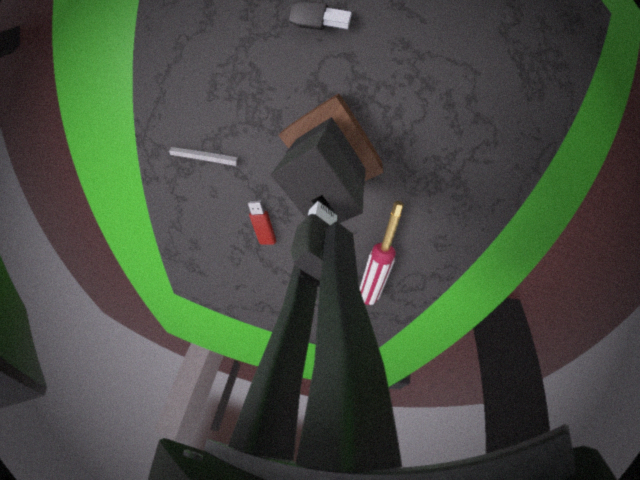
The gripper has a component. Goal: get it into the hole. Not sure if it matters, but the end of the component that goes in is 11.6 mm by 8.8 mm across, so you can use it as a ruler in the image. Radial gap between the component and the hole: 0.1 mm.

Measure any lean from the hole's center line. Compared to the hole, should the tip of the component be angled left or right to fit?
Right.
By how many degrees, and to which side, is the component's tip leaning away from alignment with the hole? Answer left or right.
3.5 degrees, left
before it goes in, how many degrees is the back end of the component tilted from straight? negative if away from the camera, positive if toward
+3.8°
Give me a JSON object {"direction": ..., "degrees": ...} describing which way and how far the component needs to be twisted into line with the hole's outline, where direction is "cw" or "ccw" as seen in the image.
{"direction": "cw", "degrees": 16.2}
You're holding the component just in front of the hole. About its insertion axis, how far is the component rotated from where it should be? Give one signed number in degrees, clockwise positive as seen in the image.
-16.2°
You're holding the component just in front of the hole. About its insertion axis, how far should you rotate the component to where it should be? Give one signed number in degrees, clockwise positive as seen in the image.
+16.2°
